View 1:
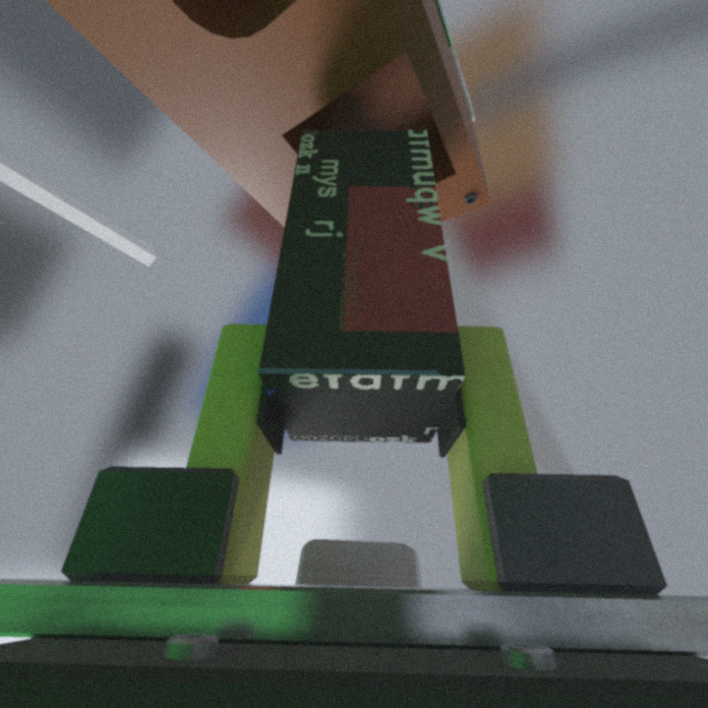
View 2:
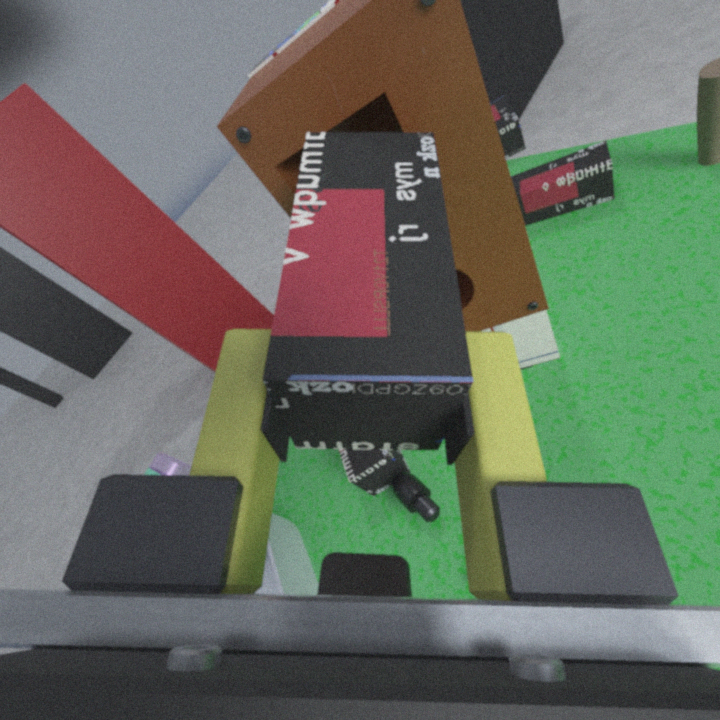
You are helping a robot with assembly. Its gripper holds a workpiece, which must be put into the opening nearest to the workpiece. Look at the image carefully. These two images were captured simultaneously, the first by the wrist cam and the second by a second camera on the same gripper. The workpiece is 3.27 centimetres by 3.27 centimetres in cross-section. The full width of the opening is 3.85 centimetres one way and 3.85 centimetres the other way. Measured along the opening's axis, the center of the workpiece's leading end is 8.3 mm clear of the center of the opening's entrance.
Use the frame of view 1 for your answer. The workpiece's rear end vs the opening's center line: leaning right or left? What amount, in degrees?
1 degree left
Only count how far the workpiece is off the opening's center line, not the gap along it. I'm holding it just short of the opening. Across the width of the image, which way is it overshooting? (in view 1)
To the left.
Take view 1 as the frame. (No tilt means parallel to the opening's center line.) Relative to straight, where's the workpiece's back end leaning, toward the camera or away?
It's leaning toward the camera.
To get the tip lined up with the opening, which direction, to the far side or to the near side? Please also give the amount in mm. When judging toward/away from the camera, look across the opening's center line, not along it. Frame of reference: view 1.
4.0 mm to the near side
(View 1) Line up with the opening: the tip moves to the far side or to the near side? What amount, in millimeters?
4.0 mm to the near side
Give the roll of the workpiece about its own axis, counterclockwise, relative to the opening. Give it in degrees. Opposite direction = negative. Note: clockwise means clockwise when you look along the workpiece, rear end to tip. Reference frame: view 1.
-31
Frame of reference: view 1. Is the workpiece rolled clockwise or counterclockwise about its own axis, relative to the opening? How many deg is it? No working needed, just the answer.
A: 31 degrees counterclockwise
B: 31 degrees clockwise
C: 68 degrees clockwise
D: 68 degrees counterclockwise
B
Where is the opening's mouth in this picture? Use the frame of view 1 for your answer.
[373, 155]
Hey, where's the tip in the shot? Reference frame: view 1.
[363, 187]
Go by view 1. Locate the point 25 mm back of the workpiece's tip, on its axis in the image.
[362, 244]
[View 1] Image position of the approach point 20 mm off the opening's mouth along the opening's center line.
[375, 204]
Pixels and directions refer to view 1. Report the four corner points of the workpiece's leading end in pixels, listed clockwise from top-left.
[301, 130], [426, 130], [411, 231], [314, 231]
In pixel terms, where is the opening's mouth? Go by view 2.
[360, 189]
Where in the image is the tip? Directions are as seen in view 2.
[369, 190]
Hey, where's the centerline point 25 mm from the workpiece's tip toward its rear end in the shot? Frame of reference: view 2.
[368, 249]
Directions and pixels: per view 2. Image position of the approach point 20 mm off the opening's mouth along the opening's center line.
[357, 225]
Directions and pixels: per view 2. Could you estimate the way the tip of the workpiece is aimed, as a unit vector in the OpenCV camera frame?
[0.02, -0.85, 0.53]
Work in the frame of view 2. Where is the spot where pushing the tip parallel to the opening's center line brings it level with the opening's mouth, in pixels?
[370, 176]
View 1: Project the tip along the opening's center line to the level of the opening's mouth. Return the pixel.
[362, 168]
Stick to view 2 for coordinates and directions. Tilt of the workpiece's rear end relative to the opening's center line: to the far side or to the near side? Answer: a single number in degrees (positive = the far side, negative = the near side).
6
